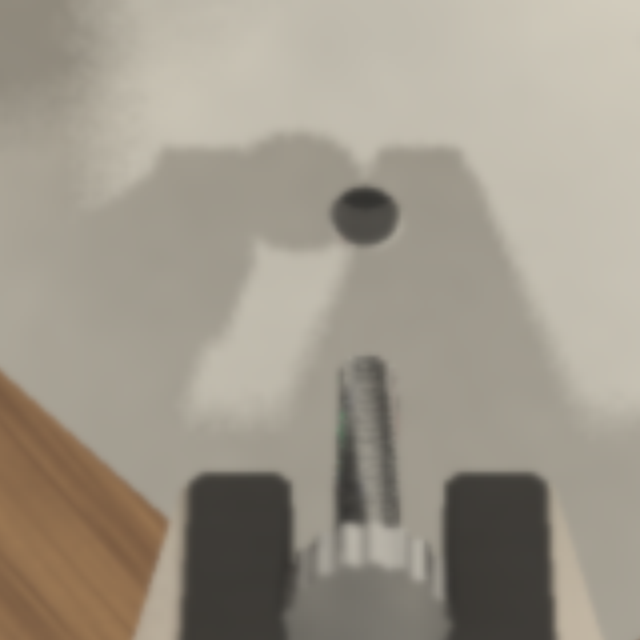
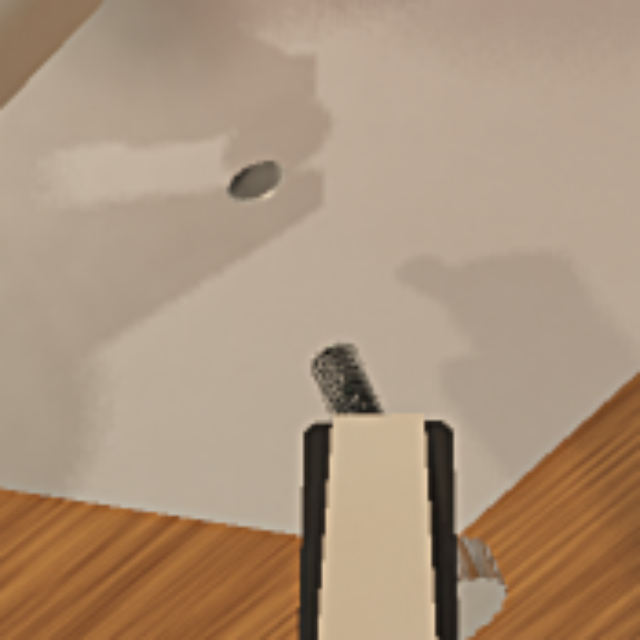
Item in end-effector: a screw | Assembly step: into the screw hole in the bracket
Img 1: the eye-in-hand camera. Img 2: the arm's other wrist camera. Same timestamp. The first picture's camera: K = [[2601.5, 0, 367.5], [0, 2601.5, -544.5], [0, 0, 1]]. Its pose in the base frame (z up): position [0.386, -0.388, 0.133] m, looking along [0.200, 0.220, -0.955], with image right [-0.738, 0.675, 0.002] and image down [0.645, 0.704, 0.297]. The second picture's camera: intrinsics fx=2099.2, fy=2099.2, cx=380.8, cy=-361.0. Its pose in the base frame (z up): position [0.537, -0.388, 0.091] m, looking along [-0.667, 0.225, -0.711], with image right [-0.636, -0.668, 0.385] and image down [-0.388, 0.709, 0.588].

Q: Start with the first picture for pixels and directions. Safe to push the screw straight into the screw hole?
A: Yes. It's lined up and straight, so slide it straight in.
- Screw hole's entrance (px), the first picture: [365, 218]
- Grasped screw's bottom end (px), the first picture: [366, 377]
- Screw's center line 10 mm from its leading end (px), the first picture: [366, 522]
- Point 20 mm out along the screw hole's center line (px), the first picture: [366, 471]
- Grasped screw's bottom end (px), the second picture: [332, 357]
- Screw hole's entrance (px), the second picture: [256, 183]
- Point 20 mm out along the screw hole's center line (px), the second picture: [378, 456]
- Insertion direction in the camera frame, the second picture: [-0.39, -0.59, 0.71]
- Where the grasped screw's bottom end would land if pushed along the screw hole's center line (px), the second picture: [255, 184]
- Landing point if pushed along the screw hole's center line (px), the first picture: [366, 220]
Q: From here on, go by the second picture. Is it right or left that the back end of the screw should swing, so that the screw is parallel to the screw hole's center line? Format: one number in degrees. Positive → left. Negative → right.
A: 0
